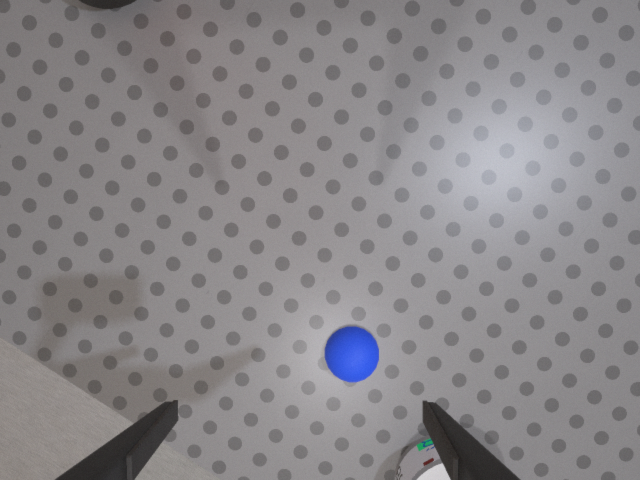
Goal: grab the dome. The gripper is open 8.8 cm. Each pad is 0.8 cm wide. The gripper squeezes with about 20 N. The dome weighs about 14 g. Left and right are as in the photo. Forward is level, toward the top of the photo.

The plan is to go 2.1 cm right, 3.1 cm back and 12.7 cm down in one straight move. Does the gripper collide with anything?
No
